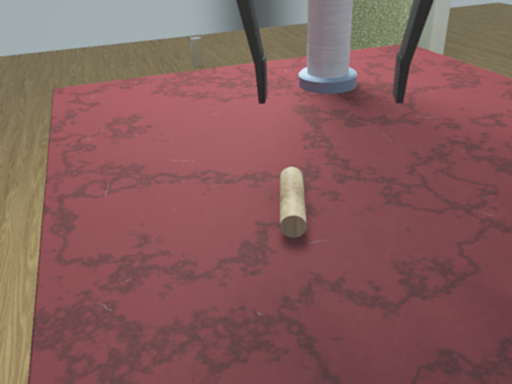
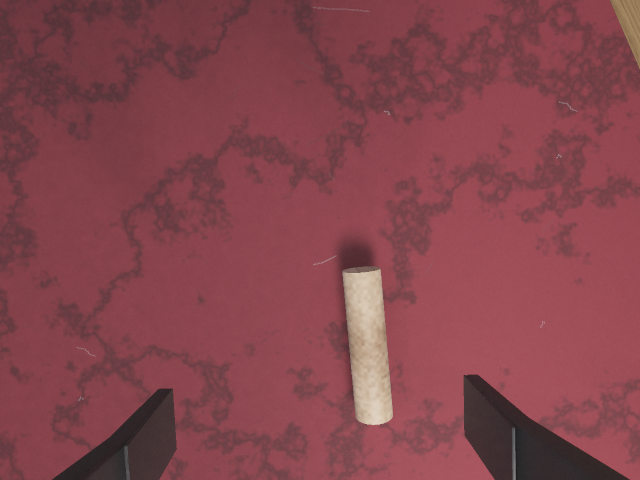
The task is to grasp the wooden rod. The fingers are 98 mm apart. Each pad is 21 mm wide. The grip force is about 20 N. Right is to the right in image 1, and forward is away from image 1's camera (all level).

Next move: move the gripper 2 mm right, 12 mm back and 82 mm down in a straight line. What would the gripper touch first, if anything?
Nothing
